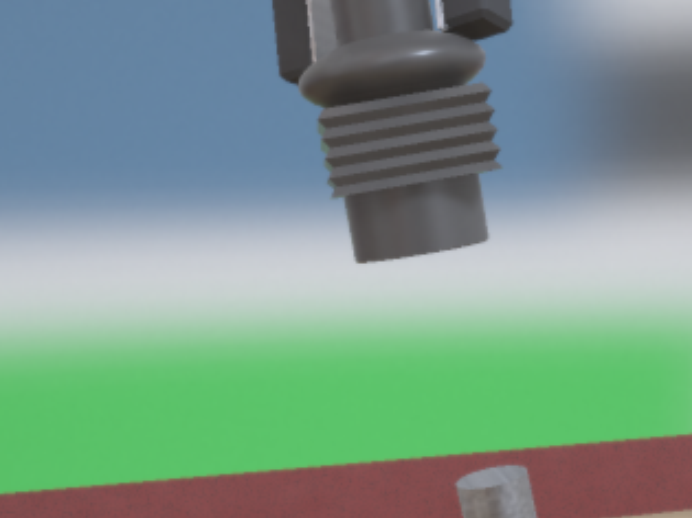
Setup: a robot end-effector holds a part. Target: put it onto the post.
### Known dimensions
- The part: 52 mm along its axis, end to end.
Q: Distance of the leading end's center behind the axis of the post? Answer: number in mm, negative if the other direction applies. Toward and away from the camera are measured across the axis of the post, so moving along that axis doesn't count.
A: +2.3
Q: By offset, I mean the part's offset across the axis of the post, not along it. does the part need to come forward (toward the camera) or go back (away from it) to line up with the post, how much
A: forward, 2.3 mm
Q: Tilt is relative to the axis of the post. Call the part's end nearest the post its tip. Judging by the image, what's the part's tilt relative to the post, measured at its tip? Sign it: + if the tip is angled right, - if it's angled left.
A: -2.6°
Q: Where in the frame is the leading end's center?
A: [422, 251]
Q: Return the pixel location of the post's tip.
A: [491, 477]
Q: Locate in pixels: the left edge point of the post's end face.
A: [456, 484]
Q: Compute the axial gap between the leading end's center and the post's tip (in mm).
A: 38.9 mm
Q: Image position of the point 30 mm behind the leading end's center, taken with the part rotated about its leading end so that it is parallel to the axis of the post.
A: [381, 61]
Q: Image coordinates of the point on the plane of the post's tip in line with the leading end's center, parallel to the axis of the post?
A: [471, 477]
